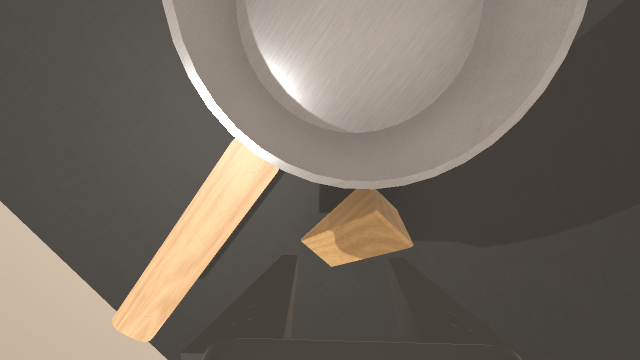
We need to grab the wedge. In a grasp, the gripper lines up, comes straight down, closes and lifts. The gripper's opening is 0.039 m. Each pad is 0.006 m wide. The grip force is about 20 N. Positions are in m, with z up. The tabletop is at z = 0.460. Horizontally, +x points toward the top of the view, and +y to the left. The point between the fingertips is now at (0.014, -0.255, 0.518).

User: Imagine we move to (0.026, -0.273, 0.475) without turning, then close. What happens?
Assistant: It slips out as the fingers close.

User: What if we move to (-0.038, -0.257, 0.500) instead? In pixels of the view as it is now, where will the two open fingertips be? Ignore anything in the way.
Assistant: (306, 322) and (377, 324)
